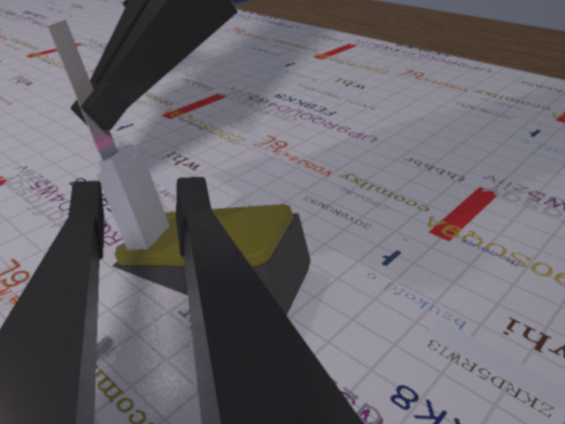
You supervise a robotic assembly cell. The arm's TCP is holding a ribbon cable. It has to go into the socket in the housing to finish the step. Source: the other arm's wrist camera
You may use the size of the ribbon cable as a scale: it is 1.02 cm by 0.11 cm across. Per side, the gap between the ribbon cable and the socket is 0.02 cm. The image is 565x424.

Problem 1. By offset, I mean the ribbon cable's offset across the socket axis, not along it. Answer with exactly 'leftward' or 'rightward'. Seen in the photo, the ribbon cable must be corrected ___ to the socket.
rightward
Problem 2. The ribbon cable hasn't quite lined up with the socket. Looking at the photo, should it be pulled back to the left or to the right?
It should be pulled back to the right.
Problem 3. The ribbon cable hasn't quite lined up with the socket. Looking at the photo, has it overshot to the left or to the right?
It has overshot to the left.
